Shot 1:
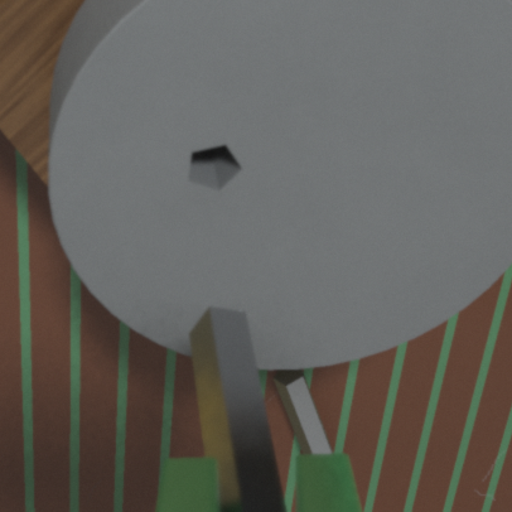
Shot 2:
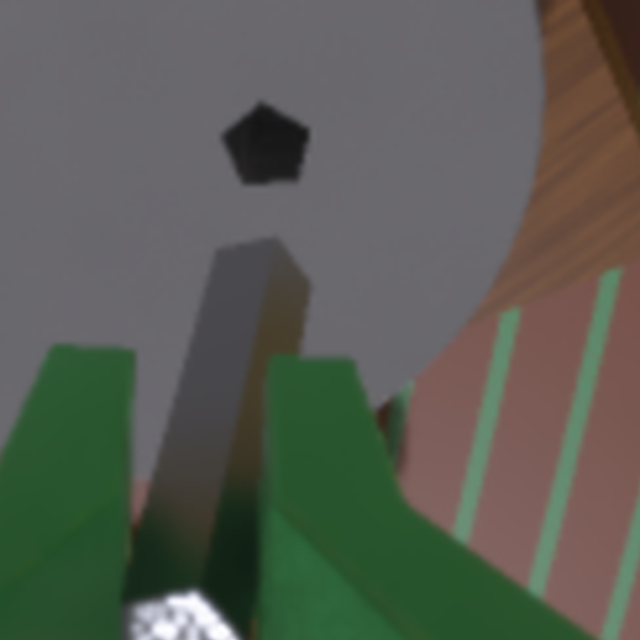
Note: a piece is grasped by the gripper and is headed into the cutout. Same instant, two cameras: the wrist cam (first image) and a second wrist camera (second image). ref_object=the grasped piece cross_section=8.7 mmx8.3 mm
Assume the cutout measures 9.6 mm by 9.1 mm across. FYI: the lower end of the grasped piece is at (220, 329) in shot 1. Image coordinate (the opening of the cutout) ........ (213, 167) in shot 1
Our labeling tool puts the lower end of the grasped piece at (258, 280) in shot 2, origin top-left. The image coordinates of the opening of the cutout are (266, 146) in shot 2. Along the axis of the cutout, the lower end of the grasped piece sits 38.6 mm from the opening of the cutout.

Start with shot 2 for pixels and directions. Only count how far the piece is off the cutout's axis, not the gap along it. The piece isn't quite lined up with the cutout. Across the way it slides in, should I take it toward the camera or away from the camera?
away

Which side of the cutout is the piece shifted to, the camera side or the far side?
The camera side, 2.1 mm.

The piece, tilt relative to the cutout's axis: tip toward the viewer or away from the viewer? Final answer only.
Toward

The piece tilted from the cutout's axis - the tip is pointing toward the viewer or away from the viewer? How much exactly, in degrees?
Toward, 4.8 deg

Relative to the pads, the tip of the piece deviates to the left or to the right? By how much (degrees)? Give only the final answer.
Right, 6.3 deg

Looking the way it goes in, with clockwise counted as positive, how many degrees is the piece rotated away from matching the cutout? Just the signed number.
+27.0

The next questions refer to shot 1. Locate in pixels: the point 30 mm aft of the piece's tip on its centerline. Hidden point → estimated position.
(246, 483)

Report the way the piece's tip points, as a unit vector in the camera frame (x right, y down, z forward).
[-0.12, -0.46, 0.88]

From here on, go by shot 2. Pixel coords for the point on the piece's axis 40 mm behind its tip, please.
(195, 551)

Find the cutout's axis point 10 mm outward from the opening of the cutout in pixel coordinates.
(256, 179)

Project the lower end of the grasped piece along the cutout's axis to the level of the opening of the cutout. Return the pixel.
(297, 135)

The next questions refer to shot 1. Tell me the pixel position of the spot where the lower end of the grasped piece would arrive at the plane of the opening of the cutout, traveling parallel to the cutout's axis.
(196, 176)
